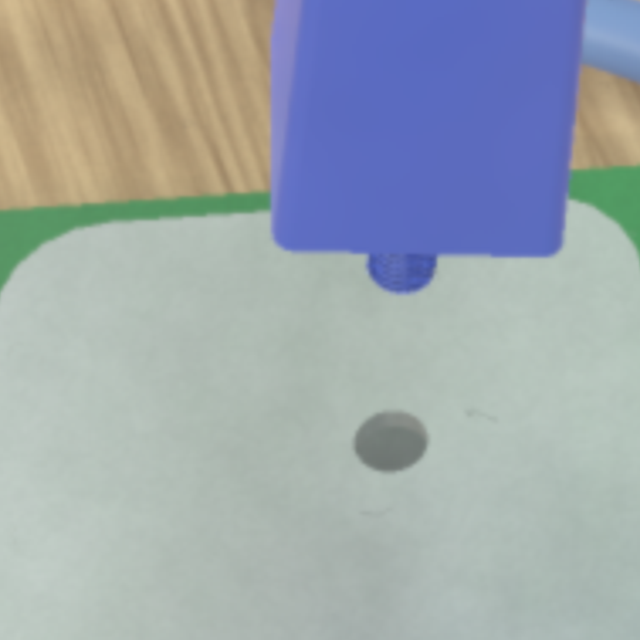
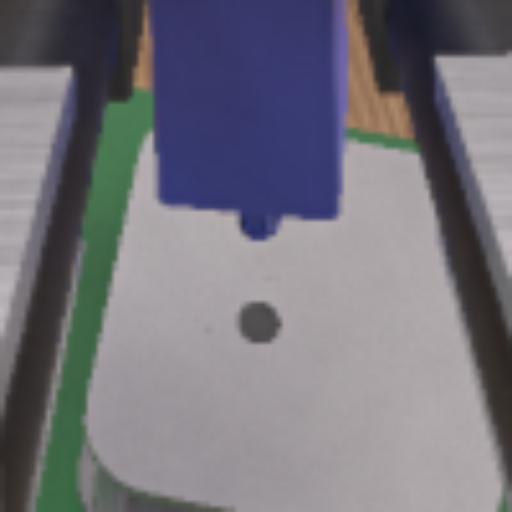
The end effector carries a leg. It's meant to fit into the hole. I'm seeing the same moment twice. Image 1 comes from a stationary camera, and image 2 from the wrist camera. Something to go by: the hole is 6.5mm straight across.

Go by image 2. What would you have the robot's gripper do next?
Tilt the leg's upper end 9° right, pivoting on its leading end. Shift the leg 3.2 mm right. Then push it straight in.
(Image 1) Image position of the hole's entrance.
(391, 441)
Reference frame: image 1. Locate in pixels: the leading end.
(401, 267)
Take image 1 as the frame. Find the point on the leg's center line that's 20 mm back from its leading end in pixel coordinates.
(417, 122)
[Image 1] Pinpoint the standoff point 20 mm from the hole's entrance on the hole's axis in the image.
(368, 306)
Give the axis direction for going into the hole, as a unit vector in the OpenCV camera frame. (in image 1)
[0.12, 0.58, 0.81]
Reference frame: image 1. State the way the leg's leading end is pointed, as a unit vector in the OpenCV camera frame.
[-0.04, 0.56, 0.83]
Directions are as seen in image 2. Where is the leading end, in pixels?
(259, 222)
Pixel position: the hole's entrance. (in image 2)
(258, 322)
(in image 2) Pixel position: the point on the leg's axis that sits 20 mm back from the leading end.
(256, 127)
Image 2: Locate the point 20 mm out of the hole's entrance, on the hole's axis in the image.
(277, 246)
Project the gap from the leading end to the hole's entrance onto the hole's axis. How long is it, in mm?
25.0 mm
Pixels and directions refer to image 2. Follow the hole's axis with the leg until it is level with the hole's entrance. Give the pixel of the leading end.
(237, 319)
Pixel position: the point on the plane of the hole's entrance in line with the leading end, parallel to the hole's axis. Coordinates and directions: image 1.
(427, 437)
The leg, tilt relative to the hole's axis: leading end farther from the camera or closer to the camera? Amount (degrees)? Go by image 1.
3° farther
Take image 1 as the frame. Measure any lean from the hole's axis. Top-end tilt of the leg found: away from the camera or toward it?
The top end is tilted 3° toward the camera.
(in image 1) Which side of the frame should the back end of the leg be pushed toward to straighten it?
Left
